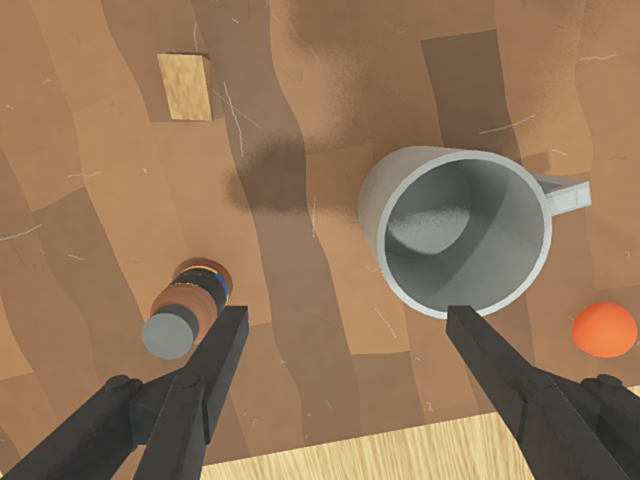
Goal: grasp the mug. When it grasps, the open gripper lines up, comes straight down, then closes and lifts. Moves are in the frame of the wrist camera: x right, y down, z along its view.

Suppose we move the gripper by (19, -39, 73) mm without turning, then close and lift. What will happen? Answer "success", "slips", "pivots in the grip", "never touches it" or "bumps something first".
success

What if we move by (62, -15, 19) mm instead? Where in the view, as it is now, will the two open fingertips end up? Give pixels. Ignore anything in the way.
(418, 271) and (591, 271)

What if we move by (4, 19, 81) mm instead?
(283, 323) and (406, 323)
